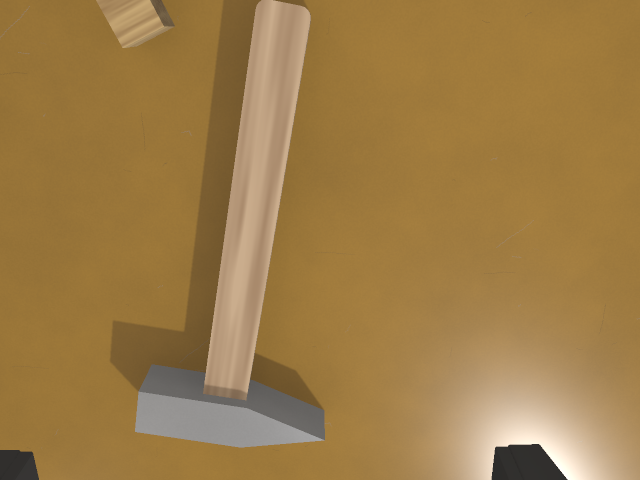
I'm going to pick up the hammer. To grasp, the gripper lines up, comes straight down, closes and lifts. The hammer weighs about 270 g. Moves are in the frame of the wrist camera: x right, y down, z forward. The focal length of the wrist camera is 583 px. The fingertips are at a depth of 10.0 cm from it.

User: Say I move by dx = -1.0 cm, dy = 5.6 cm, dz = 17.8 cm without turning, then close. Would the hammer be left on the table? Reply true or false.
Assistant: true

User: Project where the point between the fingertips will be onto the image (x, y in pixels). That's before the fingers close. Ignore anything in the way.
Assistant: (279, 441)
